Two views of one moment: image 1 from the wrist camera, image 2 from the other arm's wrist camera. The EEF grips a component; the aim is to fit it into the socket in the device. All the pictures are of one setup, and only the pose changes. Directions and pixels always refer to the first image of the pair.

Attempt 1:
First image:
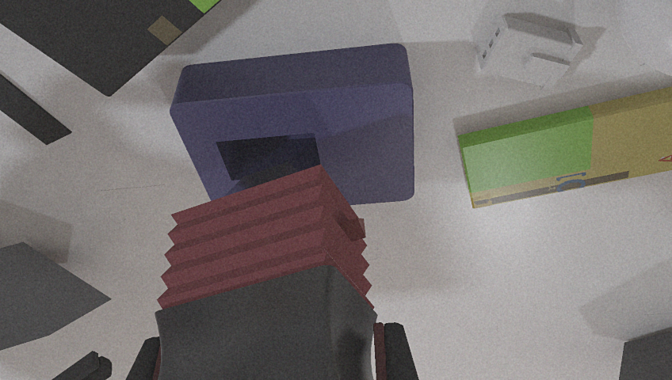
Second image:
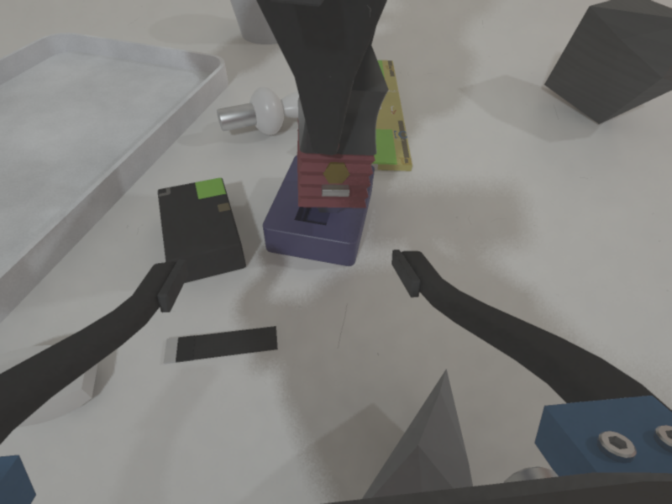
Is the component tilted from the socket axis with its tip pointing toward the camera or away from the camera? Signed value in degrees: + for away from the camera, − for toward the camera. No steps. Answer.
-1.8

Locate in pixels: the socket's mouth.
(270, 157)

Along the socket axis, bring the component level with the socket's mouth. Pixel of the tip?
(272, 170)

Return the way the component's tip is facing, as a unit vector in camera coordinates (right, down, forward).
[-0.06, -0.78, 0.62]

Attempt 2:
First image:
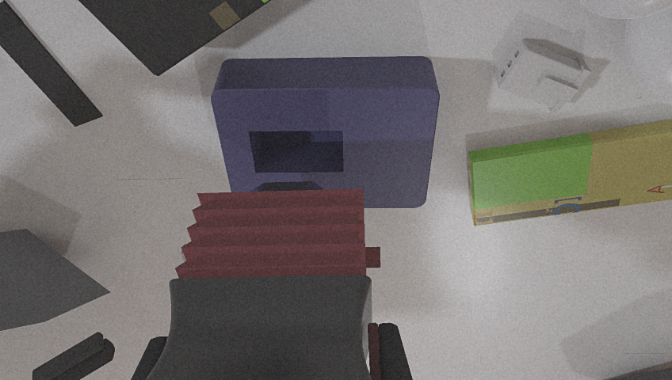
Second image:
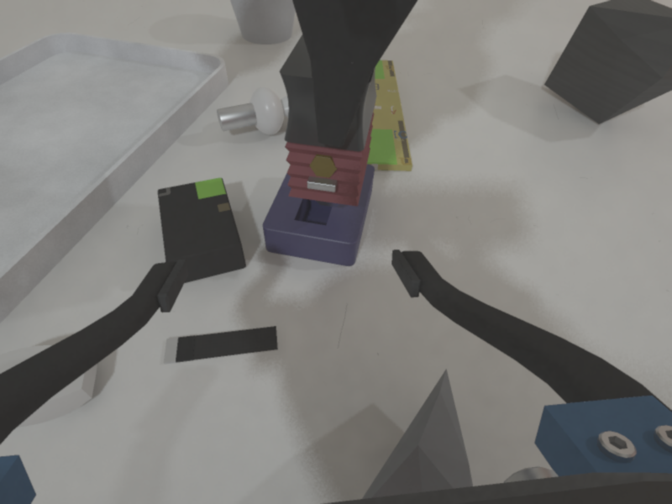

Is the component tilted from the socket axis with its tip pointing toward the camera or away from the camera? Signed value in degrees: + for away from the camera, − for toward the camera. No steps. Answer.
0.0

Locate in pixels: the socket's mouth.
(297, 152)

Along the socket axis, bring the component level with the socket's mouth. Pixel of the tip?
(292, 172)

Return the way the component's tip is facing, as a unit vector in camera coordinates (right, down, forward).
[0.01, -0.69, 0.73]

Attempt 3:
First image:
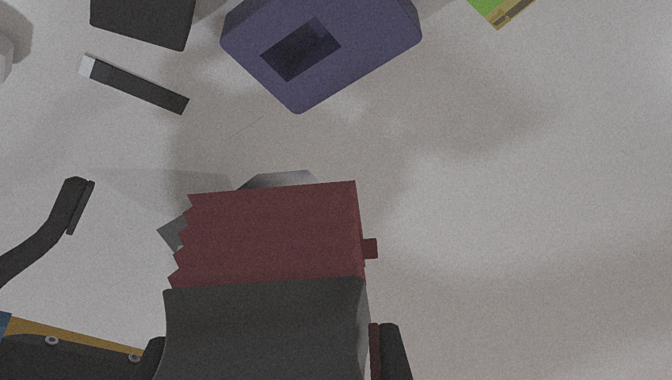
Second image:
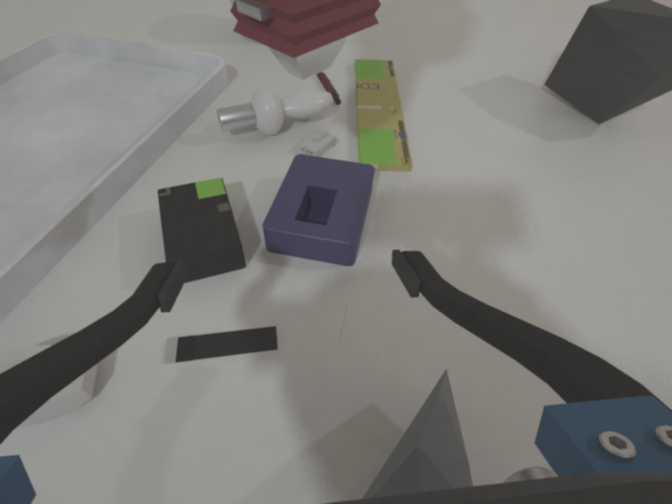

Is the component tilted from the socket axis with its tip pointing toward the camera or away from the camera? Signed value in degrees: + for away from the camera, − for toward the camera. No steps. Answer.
0.0

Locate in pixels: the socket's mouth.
(300, 51)

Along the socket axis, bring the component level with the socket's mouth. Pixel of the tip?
(295, 46)

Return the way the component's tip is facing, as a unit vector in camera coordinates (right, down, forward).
[-0.01, -0.76, 0.65]

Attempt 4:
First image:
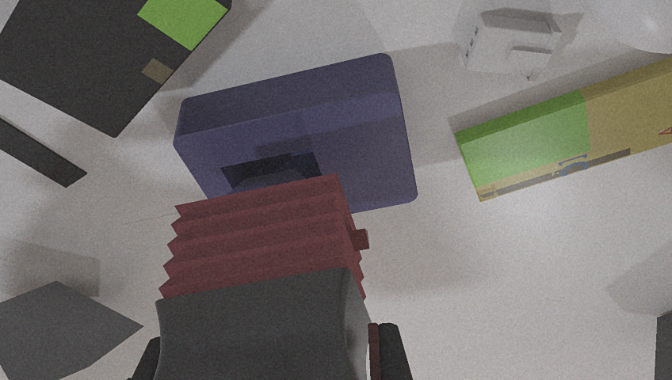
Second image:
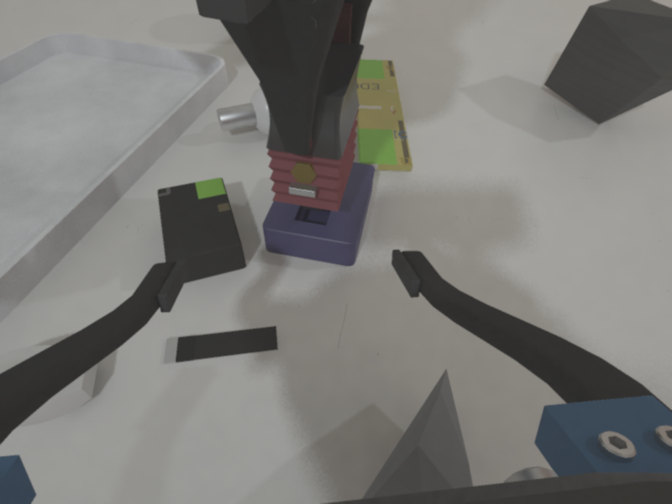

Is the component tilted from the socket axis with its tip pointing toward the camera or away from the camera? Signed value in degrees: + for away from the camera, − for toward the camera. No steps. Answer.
0.0

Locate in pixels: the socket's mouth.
(274, 176)

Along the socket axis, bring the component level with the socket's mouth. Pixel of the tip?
(273, 176)

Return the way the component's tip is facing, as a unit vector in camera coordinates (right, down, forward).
[-0.06, -0.75, 0.66]

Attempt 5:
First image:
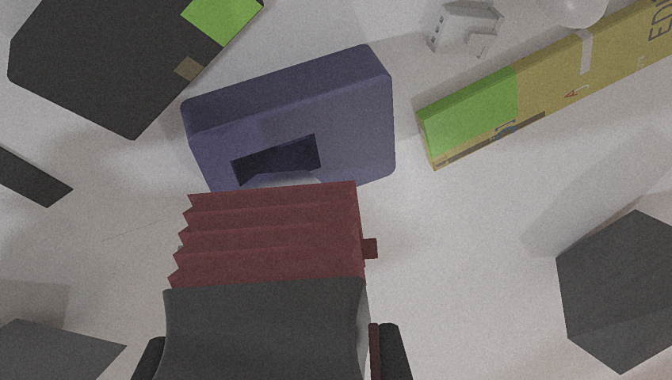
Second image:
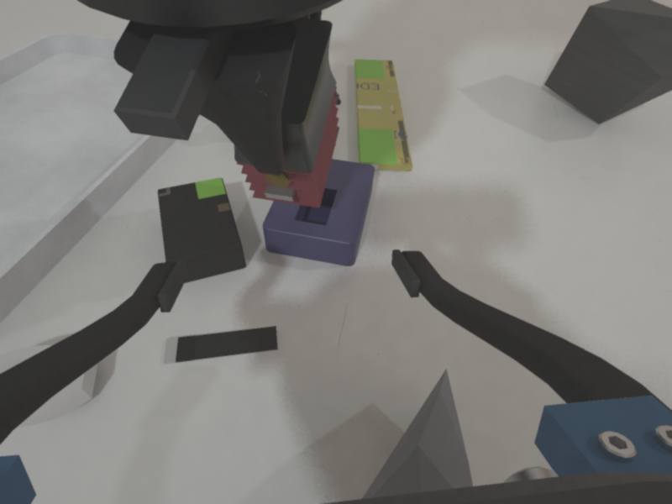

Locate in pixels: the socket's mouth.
(277, 164)

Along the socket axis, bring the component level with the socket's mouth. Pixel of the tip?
(272, 149)

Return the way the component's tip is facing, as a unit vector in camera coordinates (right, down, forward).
[-0.01, -0.76, 0.65]

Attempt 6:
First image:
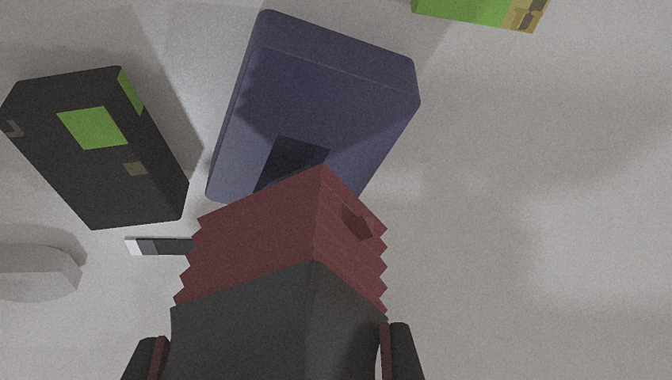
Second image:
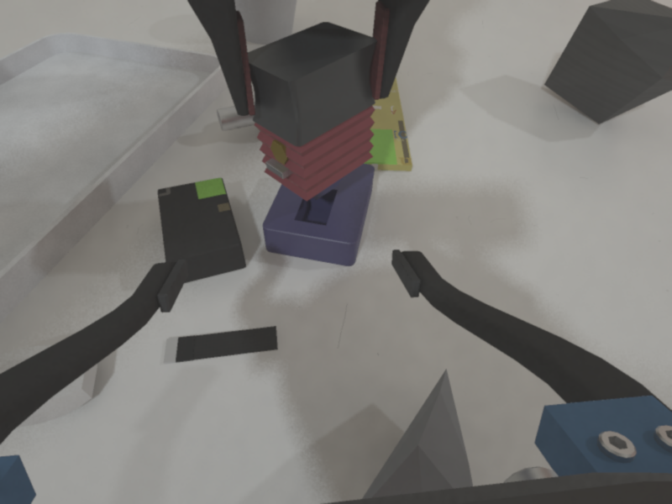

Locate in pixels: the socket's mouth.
(289, 172)

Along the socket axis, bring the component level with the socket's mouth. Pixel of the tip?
(298, 164)

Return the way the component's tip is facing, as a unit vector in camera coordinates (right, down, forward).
[0.06, -0.75, 0.66]
